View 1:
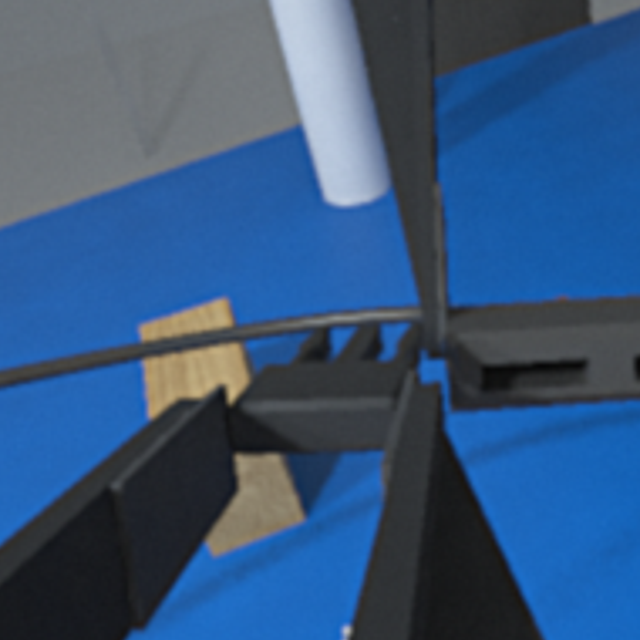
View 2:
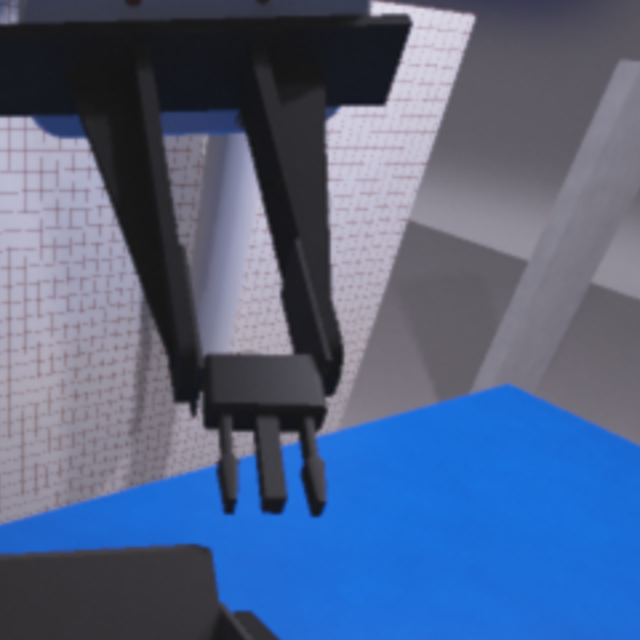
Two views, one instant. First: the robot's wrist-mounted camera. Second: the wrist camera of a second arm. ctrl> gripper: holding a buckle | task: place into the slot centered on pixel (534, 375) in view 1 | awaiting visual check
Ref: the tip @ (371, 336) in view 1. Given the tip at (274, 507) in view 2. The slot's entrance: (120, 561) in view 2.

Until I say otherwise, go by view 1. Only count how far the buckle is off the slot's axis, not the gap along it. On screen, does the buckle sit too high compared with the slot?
Yes
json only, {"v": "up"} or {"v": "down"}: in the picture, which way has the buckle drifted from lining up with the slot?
{"v": "up"}
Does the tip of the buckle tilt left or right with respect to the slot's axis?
Right
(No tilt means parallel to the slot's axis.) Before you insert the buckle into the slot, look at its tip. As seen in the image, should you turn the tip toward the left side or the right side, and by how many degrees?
The left side, 5 degrees
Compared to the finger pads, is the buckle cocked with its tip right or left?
Right
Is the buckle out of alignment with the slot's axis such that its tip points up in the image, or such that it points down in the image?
Up
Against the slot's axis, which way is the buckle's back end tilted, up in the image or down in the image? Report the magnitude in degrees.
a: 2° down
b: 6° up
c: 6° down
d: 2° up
c
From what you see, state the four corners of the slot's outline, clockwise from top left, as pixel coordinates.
(477, 364), (590, 357), (591, 385), (479, 392)
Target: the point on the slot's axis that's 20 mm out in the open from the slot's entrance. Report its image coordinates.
(543, 409)
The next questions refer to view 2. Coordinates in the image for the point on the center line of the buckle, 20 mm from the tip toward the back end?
(265, 425)
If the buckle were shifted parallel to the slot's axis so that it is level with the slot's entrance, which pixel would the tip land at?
(278, 527)
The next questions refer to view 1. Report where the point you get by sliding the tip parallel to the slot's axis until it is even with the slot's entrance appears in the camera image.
(374, 331)
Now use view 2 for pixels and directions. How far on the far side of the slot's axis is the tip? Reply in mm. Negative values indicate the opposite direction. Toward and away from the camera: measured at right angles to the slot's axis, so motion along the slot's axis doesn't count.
-4.8
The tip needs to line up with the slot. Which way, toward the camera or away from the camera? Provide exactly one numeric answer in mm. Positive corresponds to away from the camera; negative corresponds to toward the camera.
4.8
